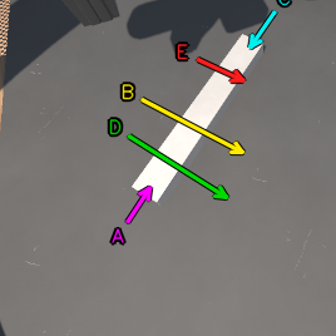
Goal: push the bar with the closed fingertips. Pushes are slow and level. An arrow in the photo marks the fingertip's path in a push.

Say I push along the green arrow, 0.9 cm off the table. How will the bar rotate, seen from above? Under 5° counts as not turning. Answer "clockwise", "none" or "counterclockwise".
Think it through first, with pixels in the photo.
The push goes from [129, 136] to [226, 197].
In the photo, it goes mostly right.
The center of mass is at [207, 109].
The push's line passes below the center of mass.
Pushing right, below the center of mass, turns it counterclockwise.
Answer: counterclockwise
